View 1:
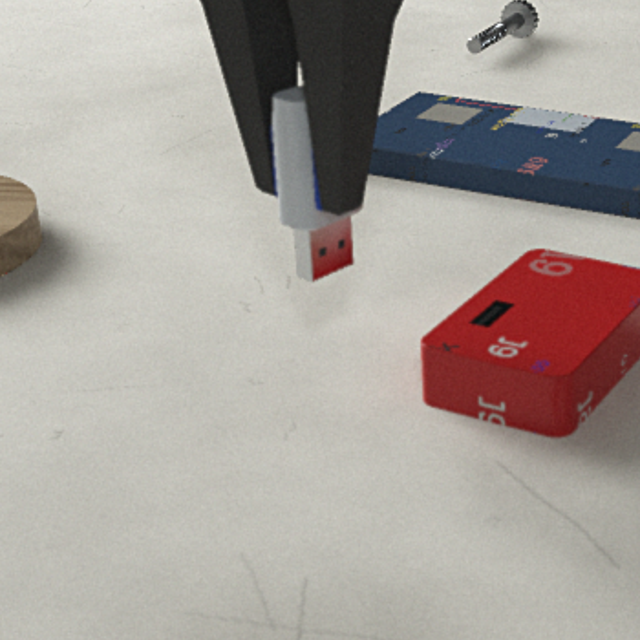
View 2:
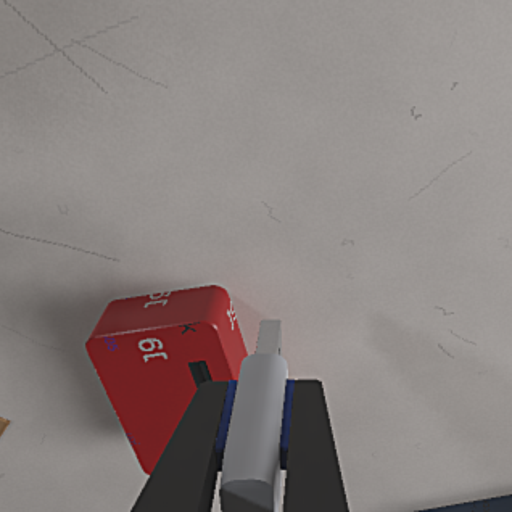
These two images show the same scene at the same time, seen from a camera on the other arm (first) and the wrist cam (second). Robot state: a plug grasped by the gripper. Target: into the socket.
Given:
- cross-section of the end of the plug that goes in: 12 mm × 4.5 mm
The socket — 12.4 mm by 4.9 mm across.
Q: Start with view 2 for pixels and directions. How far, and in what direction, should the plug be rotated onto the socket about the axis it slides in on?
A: 10.8 degrees counterclockwise
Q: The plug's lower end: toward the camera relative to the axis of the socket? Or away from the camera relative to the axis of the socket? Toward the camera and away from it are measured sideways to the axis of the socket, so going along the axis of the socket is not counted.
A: Toward
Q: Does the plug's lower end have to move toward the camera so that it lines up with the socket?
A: No
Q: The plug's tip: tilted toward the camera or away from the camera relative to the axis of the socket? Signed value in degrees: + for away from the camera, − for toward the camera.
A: -1.5
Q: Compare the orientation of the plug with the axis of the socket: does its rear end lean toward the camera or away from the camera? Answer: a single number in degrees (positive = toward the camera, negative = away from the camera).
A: -1.5
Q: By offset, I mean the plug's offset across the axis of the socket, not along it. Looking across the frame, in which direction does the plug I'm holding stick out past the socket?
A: To the right.
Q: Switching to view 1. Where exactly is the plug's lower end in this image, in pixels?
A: (325, 271)
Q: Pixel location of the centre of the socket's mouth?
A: (492, 313)
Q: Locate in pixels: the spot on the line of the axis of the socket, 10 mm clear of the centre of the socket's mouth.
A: (491, 271)
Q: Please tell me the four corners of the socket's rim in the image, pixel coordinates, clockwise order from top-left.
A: (468, 323), (495, 299), (515, 304), (488, 327)
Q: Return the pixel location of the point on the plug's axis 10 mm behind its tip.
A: (322, 225)
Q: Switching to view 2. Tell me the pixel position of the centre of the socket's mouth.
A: (202, 378)
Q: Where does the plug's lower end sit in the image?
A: (271, 339)
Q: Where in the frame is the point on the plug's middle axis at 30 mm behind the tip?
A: (254, 465)
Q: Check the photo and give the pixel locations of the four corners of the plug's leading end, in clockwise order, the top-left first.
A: (260, 319), (281, 318), (282, 358), (262, 358)
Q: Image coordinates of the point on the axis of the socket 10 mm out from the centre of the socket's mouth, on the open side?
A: (193, 410)
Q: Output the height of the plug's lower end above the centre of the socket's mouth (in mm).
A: 14.5 mm
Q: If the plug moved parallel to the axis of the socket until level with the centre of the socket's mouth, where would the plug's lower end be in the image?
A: (278, 296)
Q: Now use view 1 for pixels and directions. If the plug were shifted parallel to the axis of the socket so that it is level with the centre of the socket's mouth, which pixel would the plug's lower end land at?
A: (330, 334)
